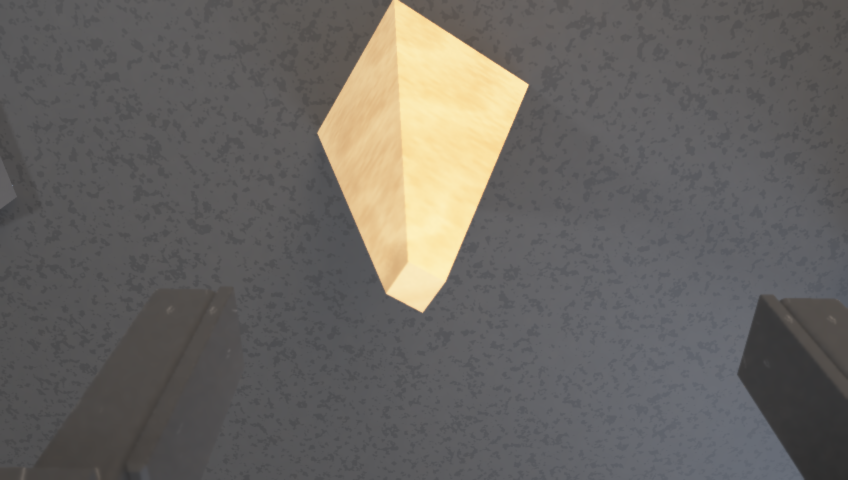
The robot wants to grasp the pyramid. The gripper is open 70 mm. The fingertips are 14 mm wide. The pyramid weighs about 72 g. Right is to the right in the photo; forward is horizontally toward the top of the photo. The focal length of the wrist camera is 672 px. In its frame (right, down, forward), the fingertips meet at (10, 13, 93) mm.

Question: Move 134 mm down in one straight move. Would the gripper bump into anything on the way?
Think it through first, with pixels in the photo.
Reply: Path of the gripper's tip: (493, 330) to (456, 84)
Height above the table: 144 mm to 10 mm
After 101 mm, the body of the gripper hits the pyramid at (406, 262).
Answer: Yes
